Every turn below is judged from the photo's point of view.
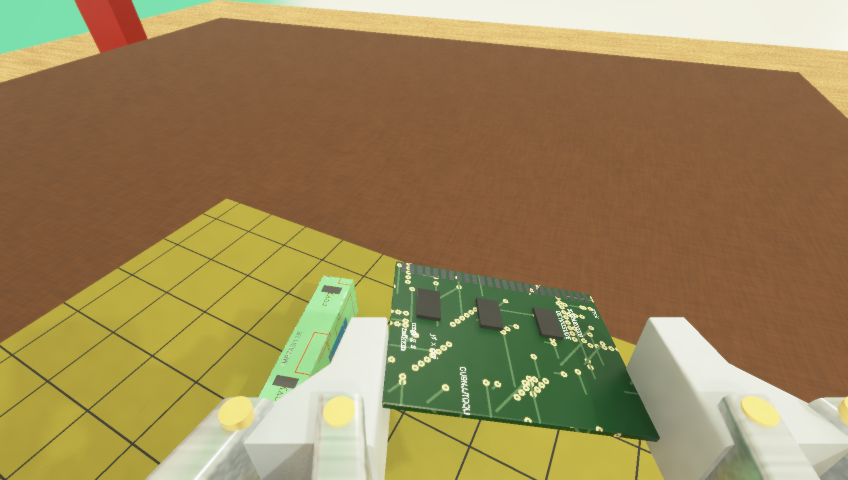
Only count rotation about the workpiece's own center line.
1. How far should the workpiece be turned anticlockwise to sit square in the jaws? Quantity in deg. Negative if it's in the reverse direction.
12
